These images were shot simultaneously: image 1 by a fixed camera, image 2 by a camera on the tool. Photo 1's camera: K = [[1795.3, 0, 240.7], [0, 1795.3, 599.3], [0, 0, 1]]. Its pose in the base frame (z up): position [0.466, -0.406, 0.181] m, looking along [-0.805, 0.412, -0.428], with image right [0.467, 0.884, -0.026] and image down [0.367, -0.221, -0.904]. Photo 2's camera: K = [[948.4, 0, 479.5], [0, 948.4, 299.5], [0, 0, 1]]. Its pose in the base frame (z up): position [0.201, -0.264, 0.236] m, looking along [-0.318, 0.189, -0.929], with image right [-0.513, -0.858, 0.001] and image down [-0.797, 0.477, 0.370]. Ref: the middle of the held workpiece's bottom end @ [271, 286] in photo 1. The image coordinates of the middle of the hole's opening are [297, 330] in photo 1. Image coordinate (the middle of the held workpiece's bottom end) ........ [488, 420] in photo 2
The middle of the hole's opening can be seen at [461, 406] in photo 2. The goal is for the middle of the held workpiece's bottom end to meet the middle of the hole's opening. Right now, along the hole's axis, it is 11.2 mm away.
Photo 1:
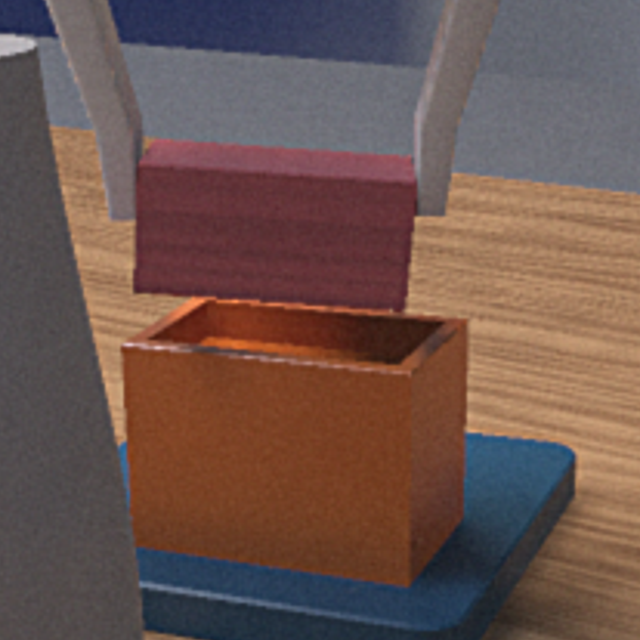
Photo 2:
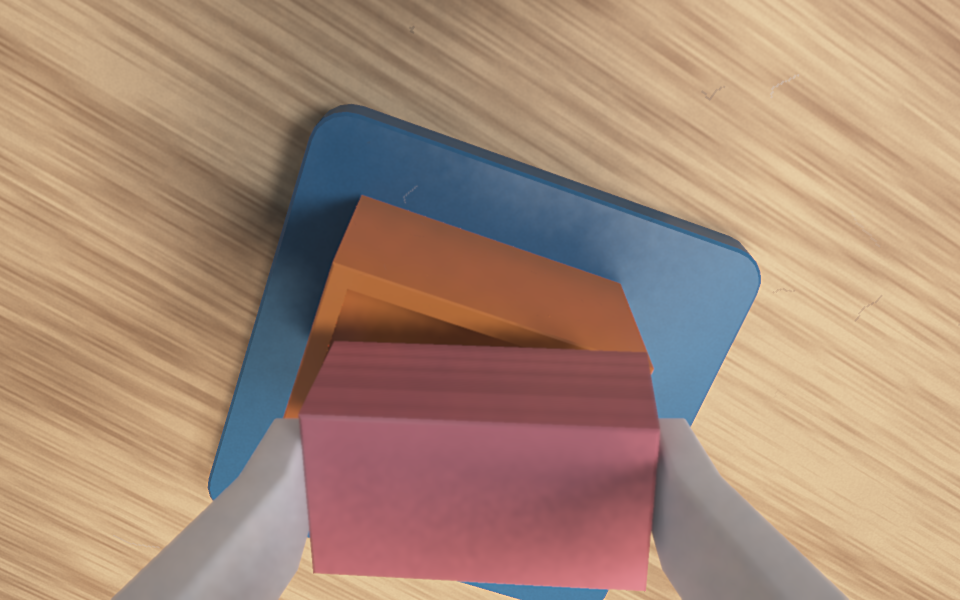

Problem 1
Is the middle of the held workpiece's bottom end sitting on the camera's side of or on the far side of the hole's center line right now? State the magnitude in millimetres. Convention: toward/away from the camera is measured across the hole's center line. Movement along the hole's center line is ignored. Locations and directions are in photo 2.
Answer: Camera's side, 3 mm

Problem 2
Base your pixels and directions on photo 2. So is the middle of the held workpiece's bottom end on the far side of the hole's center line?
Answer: No

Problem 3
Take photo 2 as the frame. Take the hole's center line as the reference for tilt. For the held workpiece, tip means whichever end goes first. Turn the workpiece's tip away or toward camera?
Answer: away

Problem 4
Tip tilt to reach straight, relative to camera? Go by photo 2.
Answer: 3° away from the camera.

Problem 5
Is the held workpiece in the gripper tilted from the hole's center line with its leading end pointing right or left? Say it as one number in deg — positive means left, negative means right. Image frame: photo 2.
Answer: -5

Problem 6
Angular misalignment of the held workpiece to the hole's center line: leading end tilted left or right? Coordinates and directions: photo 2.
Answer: Right

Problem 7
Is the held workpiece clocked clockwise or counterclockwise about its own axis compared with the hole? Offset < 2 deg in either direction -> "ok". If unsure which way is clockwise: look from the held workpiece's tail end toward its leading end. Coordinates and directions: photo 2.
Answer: Counterclockwise

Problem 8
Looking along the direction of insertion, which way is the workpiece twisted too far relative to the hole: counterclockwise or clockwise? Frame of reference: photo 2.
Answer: counterclockwise
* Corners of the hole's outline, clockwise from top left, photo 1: [146, 339], [206, 299], [445, 321], [399, 365]
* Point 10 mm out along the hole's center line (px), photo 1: [296, 287]
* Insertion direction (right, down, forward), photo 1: [0.03, 0.90, 0.43]
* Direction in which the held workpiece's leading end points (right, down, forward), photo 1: [-0.06, 0.92, 0.39]
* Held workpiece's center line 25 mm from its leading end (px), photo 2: [478, 497]
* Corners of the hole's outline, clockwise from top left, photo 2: [347, 288], [626, 380], [565, 512], [300, 431]
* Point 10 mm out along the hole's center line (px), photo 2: [461, 430]
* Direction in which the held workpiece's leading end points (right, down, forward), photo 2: [0.08, -0.41, 0.91]
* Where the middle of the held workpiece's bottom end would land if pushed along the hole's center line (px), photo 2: [488, 393]
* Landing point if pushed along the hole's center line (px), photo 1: [272, 334]
